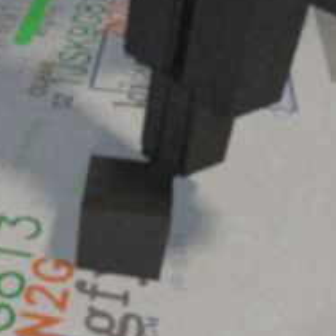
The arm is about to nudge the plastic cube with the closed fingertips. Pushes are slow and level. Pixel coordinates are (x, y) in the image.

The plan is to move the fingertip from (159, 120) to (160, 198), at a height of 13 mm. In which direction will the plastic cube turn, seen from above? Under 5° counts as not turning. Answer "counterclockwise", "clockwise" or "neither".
clockwise
